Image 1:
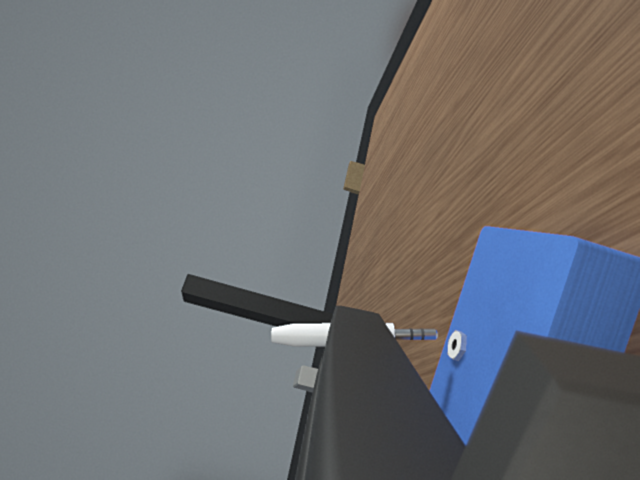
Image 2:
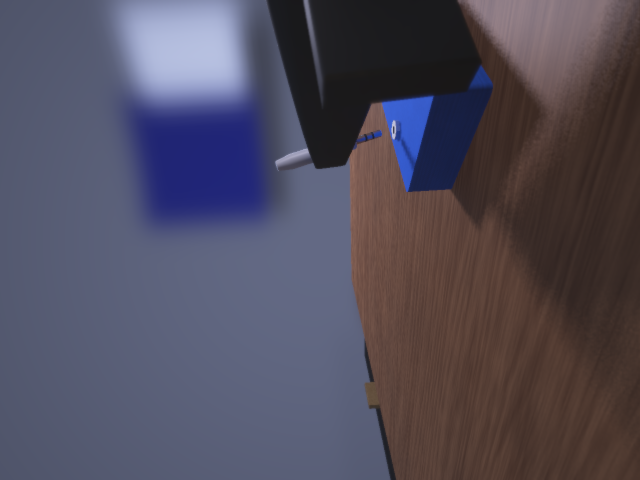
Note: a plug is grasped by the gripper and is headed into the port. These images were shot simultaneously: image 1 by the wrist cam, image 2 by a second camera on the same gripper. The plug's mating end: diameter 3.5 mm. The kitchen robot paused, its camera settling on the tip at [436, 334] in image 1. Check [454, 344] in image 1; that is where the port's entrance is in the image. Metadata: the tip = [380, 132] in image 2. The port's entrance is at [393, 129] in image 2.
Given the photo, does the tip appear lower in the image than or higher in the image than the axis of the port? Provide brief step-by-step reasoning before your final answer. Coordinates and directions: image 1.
Tip at [436, 334], port at [454, 344]
Gap along the axis ≈ 5.7 mm
Pushed straight in, it lands at [452, 338]
Its miss has a component of 5.2 px up in the image
Scale that way ≈ 3.18 px/mm
Offset = 5.2 / 3.18 = 1.6 mm
Answer: higher
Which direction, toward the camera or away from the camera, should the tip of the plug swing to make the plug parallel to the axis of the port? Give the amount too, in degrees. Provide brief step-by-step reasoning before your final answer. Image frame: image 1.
If it were straight, the plug would be seen about 67° from end-on
It's seen about 75° from end-on
Its back end leans 75 - 67 = 8° away from the camera, so its tip points toward the camera
Answer: away, 8°
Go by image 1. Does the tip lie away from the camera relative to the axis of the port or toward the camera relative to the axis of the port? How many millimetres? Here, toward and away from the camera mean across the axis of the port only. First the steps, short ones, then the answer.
Image 1: tip at [436, 334], port at [454, 344]
Image 2: tip at [380, 132], port at [393, 129]
Let g be the gap along the axis, d the offset away from image 1's camera, and s the offset downward in image 1
s ≈ -1.6 mm
In image 1 it looks 5.9 mm out along the axis: 0.9 g + 0.43 d = 5.9
In image 2 it looks 1.0 mm across the axis (down is positive): 0.9 d + 0.43 s = 1.0
Solving: g = 5.7 mm, d = 1.9 mm
Answer: away, 1.9 mm
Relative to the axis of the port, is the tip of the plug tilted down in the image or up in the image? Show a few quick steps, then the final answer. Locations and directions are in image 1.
Tip at [436, 334]
50 mm back along its center line: [279, 335]
If it were straight, that would be at [285, 292]
The difference has a component of 44.0 px down in the image
At about 3.25 px/mm, that's 44.0 / 3.25 = 13.5 mm
Its back end leans asin(13.5 / 50) = 16° that way, so its tip points up in the image
Answer: up
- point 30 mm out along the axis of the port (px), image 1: [364, 319]
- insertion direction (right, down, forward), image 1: [0.95, 0.28, 0.10]
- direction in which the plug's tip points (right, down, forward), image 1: [1.00, 0.00, 0.01]
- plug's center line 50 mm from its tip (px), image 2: [281, 164]
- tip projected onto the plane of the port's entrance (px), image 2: [392, 132]
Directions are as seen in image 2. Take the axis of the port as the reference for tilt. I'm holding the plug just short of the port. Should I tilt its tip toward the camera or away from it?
Toward the camera.
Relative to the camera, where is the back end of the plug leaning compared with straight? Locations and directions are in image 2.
Toward the camera
